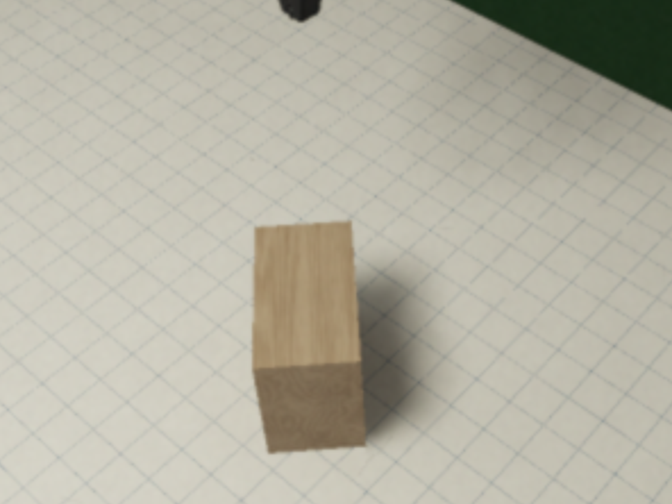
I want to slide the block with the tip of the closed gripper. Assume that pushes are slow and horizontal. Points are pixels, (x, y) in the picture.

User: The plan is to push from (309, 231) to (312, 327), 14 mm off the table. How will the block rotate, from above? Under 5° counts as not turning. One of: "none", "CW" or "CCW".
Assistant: none
